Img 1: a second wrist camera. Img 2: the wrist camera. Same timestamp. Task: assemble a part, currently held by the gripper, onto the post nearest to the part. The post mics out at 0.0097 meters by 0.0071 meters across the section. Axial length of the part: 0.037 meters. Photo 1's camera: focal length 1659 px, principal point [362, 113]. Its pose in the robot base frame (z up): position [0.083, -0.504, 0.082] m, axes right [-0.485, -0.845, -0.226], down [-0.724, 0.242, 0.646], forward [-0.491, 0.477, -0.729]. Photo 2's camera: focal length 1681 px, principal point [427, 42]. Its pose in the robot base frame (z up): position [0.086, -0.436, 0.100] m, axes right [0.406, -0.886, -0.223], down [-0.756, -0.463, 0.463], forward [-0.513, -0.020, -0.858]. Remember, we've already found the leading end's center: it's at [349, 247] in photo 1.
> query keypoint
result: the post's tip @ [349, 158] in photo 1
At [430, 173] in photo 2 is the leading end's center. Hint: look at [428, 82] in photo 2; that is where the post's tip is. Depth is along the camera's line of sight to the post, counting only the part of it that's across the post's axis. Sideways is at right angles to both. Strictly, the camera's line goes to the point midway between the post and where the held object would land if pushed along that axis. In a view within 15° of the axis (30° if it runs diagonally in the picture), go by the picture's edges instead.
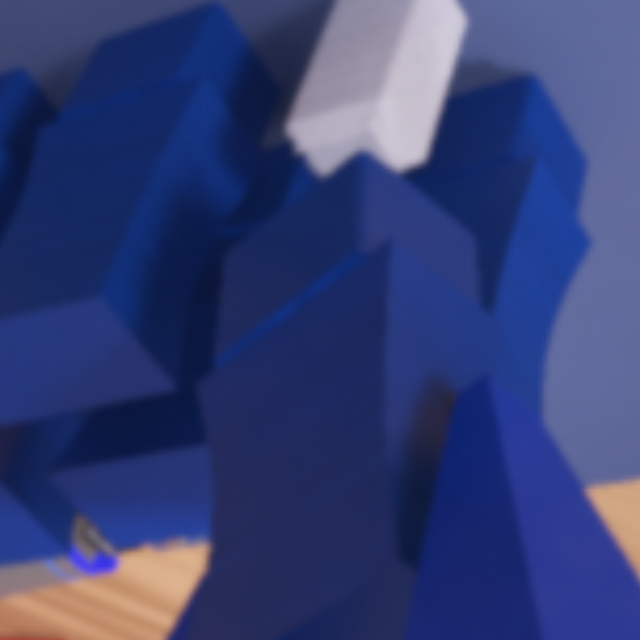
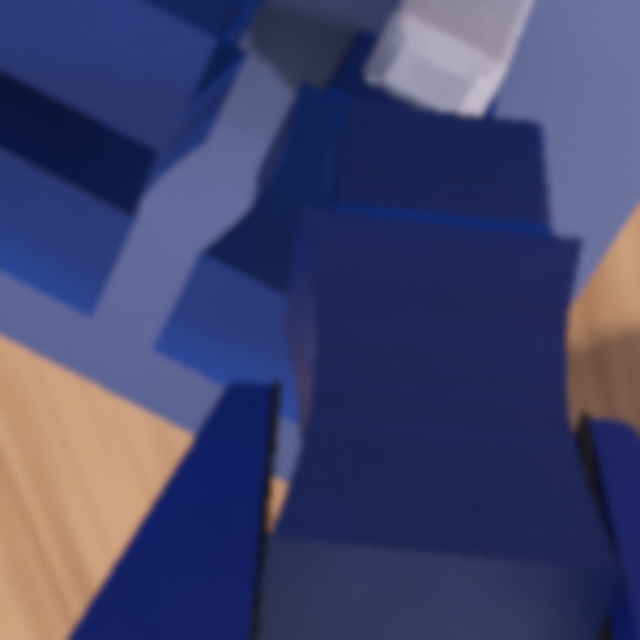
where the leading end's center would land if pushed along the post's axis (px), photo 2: [460, 100]
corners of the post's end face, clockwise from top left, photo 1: [293, 146], [375, 123], [406, 169], [324, 191]

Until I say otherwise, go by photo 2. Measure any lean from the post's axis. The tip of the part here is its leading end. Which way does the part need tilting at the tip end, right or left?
Right

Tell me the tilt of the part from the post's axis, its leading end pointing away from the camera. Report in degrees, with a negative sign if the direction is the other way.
-2

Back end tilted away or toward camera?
away
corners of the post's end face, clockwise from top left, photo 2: [397, 34], [486, 81], [459, 129], [371, 83]
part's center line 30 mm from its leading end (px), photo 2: [431, 510]

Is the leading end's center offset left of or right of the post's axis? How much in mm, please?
right, 3 mm
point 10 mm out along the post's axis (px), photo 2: [397, 150]
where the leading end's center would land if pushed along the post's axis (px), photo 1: [381, 150]
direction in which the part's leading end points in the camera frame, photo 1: [0.00, -0.58, 0.82]
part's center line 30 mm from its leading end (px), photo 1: [345, 579]
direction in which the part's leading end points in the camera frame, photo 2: [0.00, -0.58, 0.82]

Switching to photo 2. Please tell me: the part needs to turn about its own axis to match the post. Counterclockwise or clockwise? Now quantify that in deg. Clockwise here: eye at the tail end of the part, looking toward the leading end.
clockwise, 15°

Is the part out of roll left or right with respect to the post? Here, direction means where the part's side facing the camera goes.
left

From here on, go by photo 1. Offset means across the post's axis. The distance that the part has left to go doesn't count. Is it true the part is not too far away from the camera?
Yes

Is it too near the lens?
Yes
